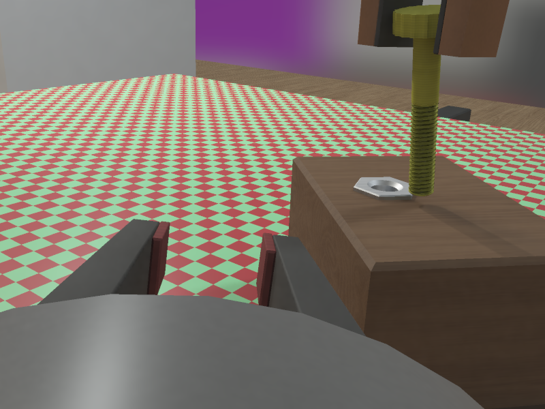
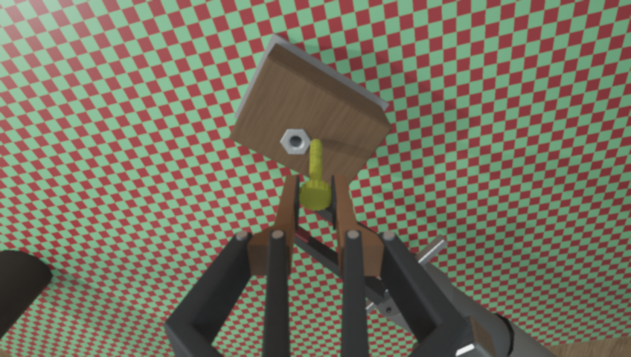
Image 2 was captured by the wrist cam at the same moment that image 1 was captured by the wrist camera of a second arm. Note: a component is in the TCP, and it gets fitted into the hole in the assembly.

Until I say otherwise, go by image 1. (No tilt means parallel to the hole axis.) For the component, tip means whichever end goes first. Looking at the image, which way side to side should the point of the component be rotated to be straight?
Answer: Left
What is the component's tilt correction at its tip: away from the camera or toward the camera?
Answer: The tip needs 7° toward the camera.
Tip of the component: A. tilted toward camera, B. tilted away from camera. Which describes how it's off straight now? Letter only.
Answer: B
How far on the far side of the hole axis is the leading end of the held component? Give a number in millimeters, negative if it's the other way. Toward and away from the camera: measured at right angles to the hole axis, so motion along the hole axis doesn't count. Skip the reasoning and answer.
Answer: -8.2
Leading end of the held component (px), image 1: (421, 191)
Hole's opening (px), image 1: (384, 185)
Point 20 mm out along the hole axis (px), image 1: (392, 127)
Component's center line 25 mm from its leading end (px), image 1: (424, 114)
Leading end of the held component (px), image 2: (316, 143)
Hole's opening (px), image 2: (295, 142)
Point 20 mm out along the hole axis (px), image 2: (294, 155)
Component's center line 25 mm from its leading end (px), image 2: (315, 166)
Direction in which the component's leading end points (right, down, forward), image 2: [0.01, -0.65, 0.76]
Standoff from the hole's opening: 2.2 mm
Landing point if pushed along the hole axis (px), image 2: (316, 142)
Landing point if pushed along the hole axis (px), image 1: (420, 197)
